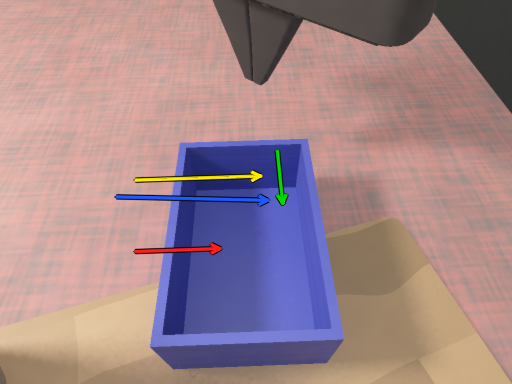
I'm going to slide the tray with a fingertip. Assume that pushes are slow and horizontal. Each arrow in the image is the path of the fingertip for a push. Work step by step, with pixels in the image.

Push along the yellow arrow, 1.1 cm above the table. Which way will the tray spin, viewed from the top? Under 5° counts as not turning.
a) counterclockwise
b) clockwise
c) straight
Center of mass: (247, 247)
Path: (135, 180) to (260, 176)
Looking along the push, its line passes 5.3 cm left of the center of mass.
Pushing on the left turns it clockwise.
Answer: b
